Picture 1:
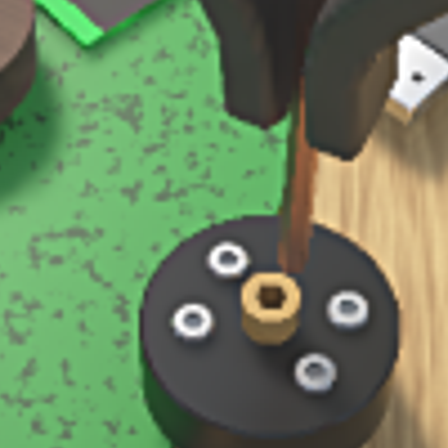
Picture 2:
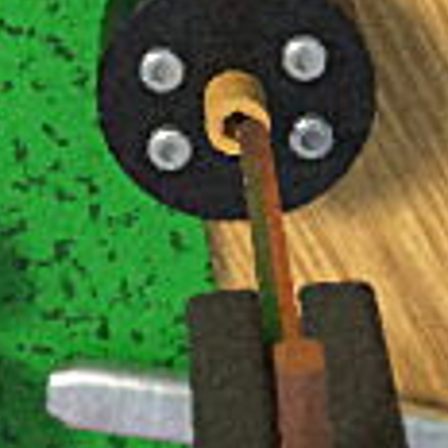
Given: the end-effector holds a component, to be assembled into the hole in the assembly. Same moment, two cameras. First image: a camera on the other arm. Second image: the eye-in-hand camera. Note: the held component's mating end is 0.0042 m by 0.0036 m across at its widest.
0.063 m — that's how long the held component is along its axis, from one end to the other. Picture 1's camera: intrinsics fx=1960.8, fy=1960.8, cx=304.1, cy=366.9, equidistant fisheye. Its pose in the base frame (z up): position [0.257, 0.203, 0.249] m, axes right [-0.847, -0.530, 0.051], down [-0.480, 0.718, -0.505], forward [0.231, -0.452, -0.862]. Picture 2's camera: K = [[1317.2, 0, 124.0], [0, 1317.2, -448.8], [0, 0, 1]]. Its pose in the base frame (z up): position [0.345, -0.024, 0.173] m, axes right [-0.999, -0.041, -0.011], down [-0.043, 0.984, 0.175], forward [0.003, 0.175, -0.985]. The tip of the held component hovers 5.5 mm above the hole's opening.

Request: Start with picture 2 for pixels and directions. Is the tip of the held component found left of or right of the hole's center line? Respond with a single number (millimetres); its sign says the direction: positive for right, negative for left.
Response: +1.8
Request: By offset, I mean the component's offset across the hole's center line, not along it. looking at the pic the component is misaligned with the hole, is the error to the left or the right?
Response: to the right
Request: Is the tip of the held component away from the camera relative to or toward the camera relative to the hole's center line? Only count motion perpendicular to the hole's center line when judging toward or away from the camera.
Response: Toward
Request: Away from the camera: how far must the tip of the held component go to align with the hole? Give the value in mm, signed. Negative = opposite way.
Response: +2.9
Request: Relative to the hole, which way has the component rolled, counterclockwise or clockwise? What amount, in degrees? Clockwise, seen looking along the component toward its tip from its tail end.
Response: Can't tell exactly from this view: somewhere between 6 deg clockwise and 25 deg counterclockwise. I'd look again from closer, or from another side.
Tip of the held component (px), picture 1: (292, 263)
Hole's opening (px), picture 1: (271, 296)
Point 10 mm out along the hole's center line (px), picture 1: (273, 256)
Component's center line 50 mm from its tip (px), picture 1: (314, 21)
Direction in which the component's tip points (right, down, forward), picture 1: [-0.06, 0.51, 0.86]
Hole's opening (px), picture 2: (238, 126)
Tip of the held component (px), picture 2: (253, 131)
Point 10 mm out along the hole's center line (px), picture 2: (244, 177)
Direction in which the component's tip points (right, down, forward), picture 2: [0.01, -0.16, 0.99]
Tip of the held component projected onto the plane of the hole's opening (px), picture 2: (249, 104)
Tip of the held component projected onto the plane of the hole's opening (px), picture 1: (290, 284)
